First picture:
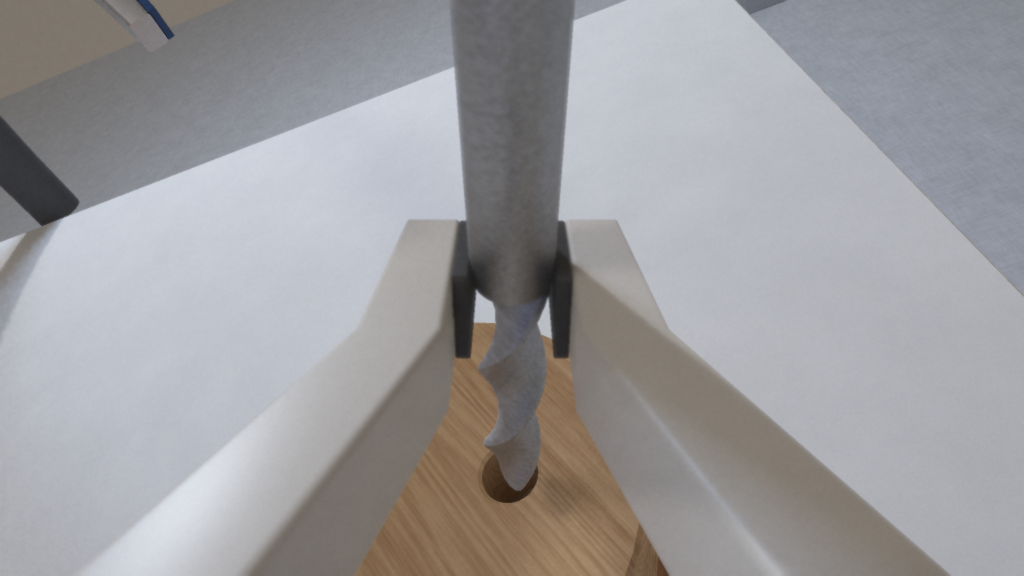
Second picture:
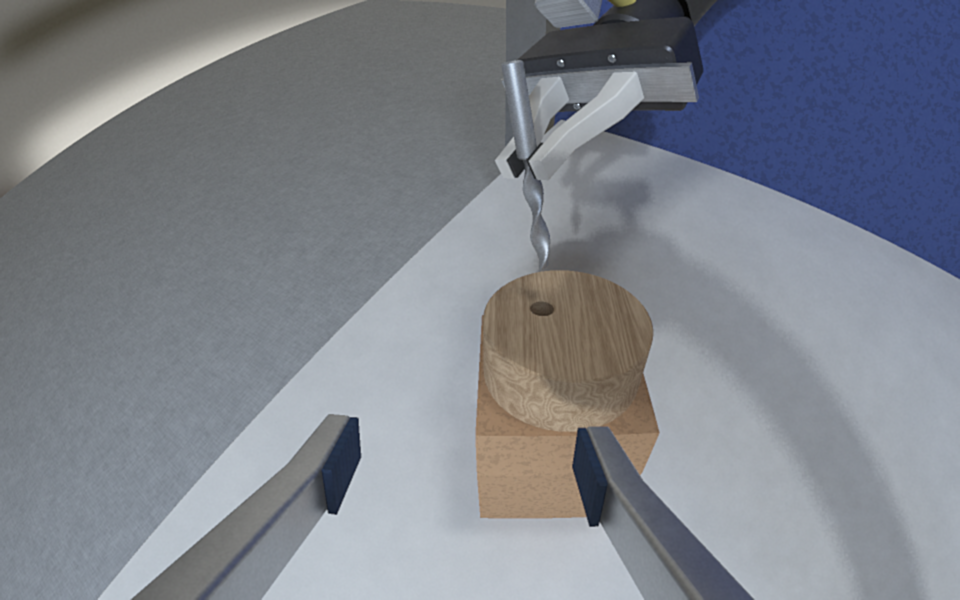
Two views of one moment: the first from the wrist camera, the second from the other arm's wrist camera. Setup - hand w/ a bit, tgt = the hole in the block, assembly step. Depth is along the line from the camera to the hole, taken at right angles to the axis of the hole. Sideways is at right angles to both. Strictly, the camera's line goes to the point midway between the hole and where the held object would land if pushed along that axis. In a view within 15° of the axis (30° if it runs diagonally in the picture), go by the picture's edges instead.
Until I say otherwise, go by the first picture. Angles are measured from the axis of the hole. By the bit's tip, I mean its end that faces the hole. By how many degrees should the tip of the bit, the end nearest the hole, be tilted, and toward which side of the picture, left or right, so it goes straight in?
11° to the right
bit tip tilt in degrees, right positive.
-11
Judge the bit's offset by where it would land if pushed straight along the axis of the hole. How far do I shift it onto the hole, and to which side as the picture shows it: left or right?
1.3 mm to the left
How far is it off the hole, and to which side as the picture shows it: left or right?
1.3 mm to the right
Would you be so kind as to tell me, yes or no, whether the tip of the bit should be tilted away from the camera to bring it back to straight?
No
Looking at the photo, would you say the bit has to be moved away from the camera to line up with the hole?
Yes
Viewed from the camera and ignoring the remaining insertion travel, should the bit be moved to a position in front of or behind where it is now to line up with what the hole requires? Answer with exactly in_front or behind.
behind
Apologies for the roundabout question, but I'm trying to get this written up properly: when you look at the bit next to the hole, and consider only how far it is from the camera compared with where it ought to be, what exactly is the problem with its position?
It's too close to the camera
